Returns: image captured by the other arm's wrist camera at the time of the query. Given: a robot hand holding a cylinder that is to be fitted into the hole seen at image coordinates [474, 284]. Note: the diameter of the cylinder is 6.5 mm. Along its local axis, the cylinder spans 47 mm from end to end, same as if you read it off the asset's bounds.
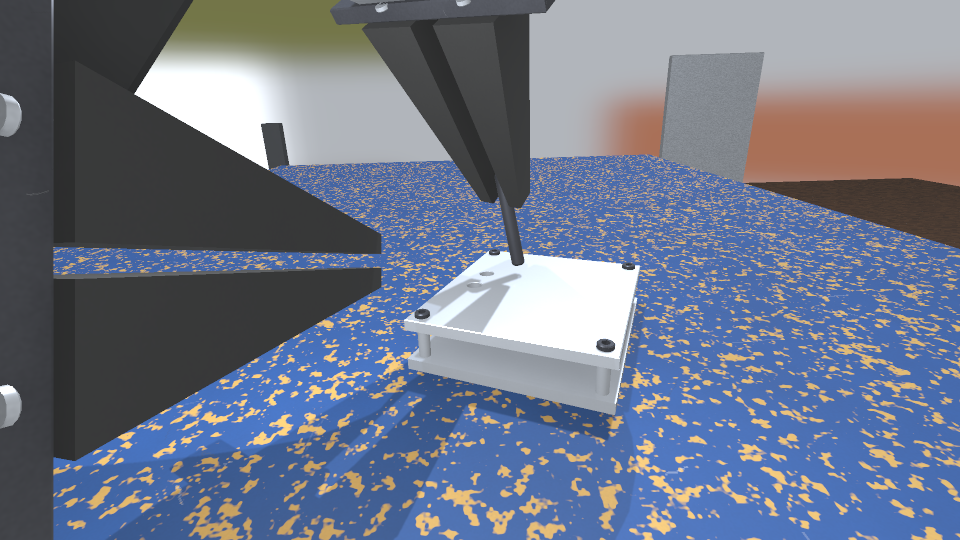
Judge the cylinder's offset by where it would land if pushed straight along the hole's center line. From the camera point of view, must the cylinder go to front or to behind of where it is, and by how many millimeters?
To front, 13.6 mm
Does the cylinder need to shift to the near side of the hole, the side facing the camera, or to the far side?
near
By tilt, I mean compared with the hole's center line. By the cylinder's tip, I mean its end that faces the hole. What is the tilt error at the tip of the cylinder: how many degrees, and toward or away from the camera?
7.0° toward the camera
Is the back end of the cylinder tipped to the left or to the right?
left
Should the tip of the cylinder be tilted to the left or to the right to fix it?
The tip should be tilted to the left.
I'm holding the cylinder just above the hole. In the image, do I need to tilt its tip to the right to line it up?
No
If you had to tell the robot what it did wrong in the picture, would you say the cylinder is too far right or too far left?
I'd say it's too far right.
